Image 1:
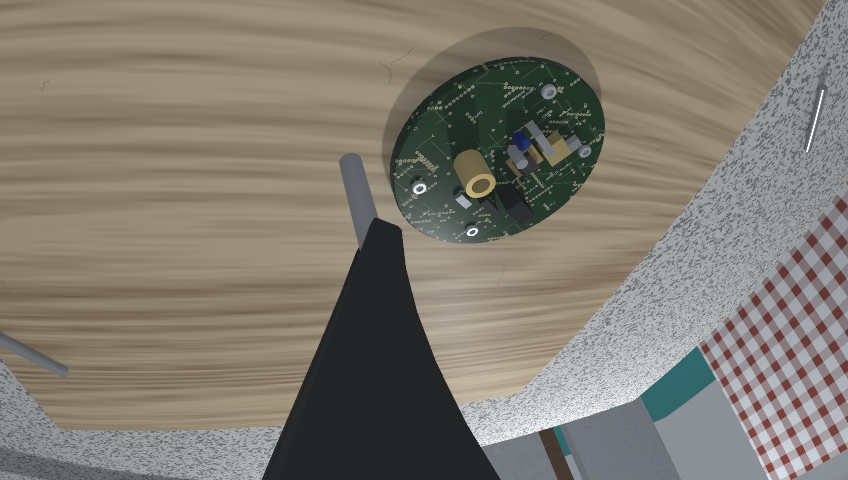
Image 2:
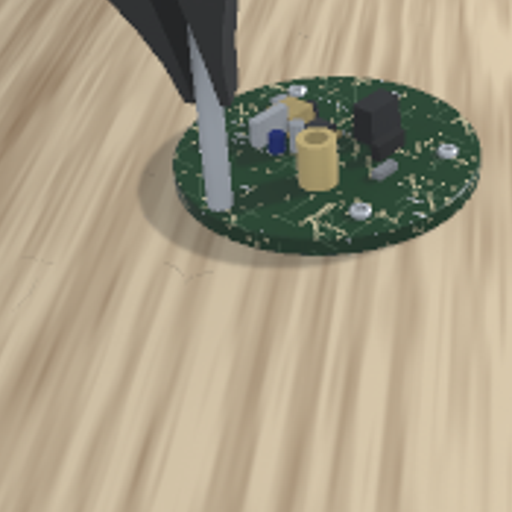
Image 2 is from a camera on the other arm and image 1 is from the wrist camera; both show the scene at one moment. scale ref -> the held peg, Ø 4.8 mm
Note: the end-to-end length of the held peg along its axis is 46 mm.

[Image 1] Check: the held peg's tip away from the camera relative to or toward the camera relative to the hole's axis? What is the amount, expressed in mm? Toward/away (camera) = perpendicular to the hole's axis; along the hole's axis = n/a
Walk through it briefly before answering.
Image 1: tip at (350, 161), hole at (480, 186)
Image 2: tip at (220, 203), hole at (316, 137)
Let g be the gap along the axis, d the offset away from image 1's camera, and s the offset to the right in image 1
s ≈ -26.5 mm
In image 1 it looks -17.5 mm out along the axis: 0.74 g + 0.66 d + 0.09 s = -17.5
In image 2 it looks -18.4 mm across the axis (right is positive): 0.89 d - 0.45 s = -18.4
Solving: g = 10.0 mm, d = -34.1 mm
=> Toward, 34.1 mm
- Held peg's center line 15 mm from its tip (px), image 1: (363, 210)
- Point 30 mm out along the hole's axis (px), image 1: (524, 269)
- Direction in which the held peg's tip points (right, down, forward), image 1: [-0.29, -0.74, 0.61]
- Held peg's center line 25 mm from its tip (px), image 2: (207, 84)
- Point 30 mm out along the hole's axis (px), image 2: (309, 11)
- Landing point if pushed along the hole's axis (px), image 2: (225, 248)
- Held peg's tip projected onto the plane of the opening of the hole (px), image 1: (343, 134)
